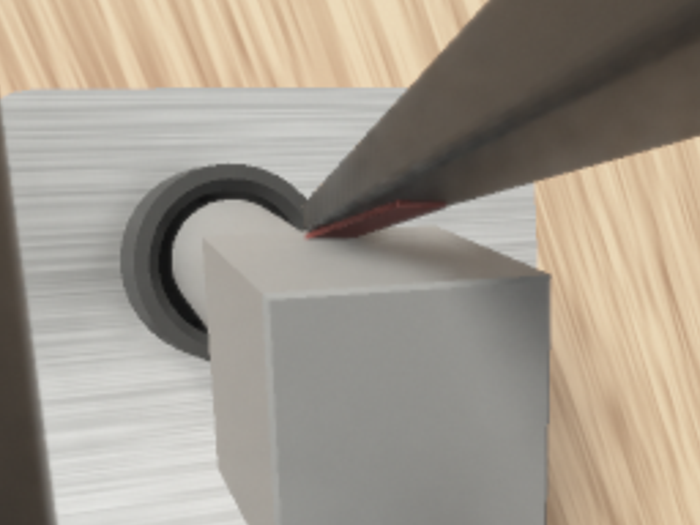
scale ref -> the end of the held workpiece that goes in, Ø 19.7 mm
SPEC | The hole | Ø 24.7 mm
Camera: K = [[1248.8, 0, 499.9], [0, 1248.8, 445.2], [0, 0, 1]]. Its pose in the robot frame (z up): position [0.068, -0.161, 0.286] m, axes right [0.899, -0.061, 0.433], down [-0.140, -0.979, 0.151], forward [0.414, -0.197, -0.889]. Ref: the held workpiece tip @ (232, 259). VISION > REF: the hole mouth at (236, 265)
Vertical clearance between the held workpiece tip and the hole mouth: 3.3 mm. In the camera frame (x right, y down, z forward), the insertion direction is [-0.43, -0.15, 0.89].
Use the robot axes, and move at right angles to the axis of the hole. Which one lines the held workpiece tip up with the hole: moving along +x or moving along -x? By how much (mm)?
1.3 mm +x
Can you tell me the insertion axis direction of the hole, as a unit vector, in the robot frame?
[0.00, 0.00, -1.00]
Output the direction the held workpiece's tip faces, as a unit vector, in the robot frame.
[0.08, 0.13, -0.99]
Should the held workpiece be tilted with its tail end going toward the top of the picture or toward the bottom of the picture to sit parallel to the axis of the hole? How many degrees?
8° up
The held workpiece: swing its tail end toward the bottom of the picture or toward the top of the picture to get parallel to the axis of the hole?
Up
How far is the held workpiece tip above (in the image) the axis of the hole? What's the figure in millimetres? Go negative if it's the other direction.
1.0
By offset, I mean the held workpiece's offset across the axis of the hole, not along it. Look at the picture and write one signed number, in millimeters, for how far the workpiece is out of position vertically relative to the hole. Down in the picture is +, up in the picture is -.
-1.0 mm
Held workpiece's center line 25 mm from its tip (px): (262, 286)
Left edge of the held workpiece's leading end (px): (177, 259)
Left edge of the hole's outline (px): (160, 266)
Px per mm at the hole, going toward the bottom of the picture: 6.1
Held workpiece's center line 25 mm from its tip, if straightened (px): (274, 263)
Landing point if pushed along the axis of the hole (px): (227, 259)
